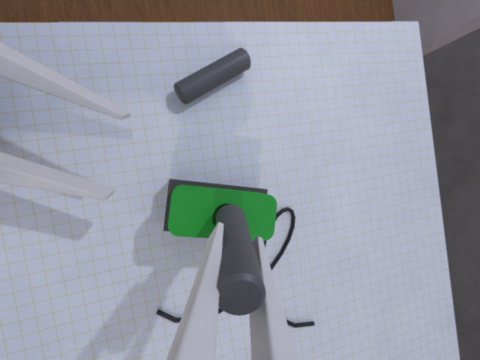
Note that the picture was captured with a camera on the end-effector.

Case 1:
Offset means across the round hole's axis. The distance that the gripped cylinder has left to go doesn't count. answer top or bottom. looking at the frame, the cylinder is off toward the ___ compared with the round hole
top

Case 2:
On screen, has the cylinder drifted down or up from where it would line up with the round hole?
Up
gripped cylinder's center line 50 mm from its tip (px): [235, 253]
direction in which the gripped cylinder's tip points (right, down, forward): [-0.07, -0.27, 0.96]

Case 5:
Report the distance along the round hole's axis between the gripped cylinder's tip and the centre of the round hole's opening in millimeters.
Can't tell exactly from this far: roughly 0 to 12 mm. A closer look would help.
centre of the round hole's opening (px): [226, 218]

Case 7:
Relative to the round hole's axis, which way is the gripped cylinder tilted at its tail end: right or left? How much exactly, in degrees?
left, 9.1°

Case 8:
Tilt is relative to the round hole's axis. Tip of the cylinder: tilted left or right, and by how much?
Right by 9.1°
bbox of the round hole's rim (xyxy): [212, 203, 240, 232]
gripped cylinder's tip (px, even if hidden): [230, 216]
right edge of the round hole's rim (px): [240, 217]

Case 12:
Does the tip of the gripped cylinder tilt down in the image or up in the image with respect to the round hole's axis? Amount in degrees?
up, 15.6°

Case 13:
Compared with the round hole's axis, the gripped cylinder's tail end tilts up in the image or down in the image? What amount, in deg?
down, 15.6°
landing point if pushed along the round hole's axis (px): [228, 215]
